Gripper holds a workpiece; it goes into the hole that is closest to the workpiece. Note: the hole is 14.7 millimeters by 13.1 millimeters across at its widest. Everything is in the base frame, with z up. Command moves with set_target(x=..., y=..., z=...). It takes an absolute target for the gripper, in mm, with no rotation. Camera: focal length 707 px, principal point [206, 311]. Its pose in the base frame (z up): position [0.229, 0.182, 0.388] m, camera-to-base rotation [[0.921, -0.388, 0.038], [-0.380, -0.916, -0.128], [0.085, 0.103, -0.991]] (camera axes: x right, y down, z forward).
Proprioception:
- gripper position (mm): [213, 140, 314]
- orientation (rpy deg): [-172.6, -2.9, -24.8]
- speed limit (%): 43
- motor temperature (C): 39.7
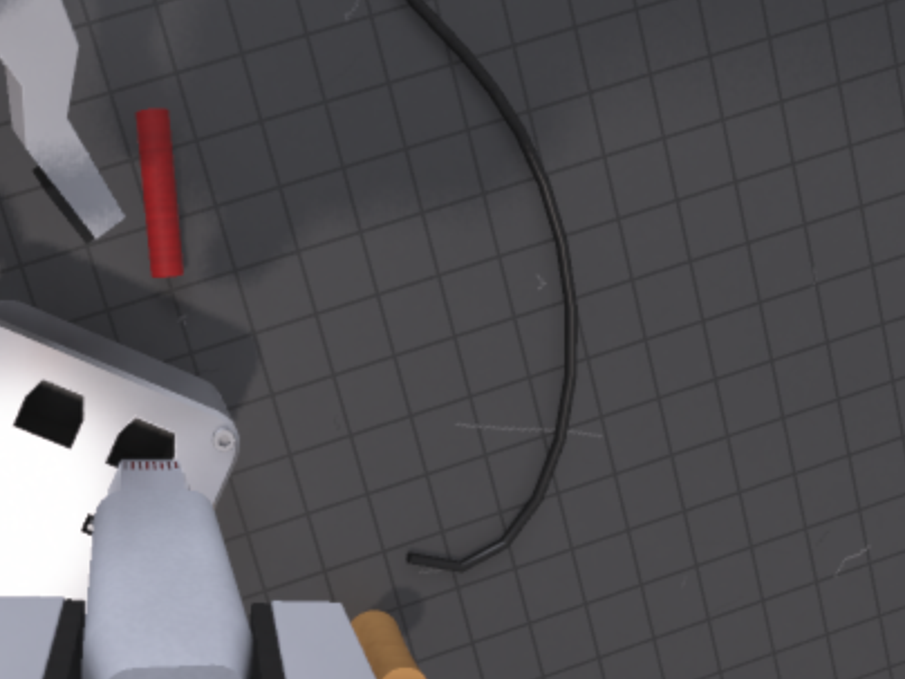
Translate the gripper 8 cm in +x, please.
set_target(x=293, y=140, z=314)
